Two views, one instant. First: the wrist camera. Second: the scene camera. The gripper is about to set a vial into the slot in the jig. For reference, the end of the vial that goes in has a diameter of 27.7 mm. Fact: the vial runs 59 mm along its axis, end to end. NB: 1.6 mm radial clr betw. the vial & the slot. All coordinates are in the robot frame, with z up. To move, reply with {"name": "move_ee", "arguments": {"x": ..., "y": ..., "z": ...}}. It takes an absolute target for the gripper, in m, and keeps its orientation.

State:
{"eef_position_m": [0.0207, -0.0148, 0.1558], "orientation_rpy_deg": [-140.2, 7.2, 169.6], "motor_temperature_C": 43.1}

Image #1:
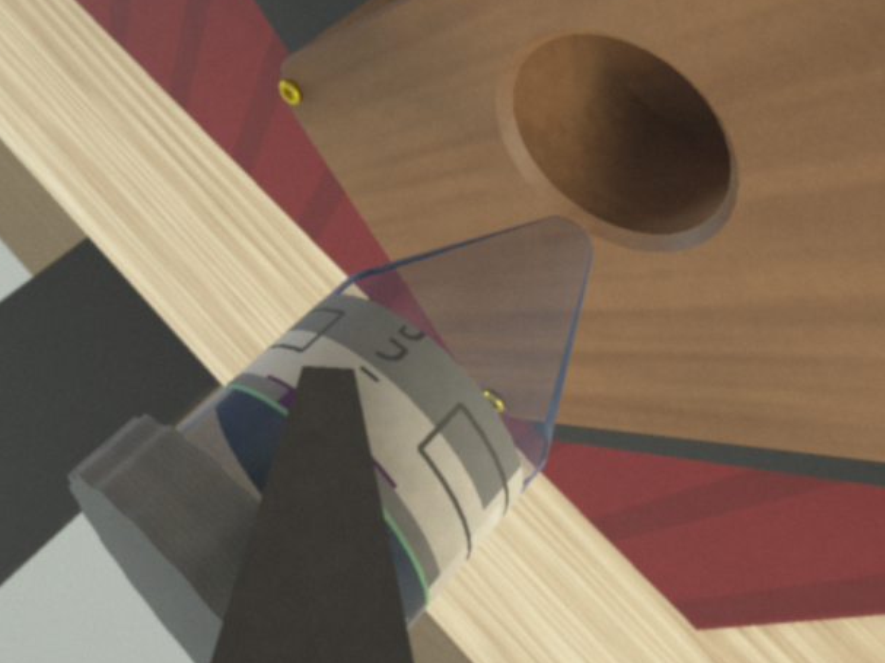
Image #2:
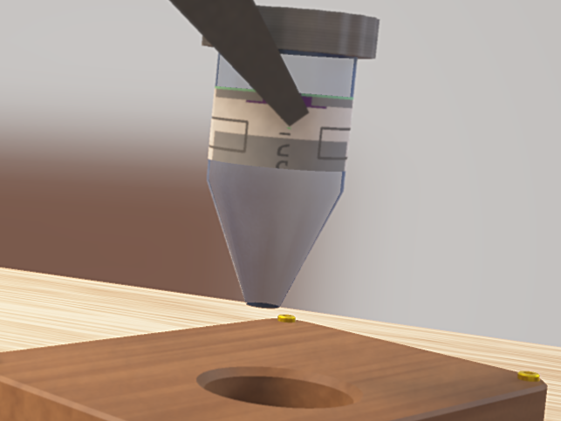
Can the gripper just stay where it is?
{"name": "move_ee", "arguments": {"x": 0.0207, "y": -0.0148, "z": 0.1558}}
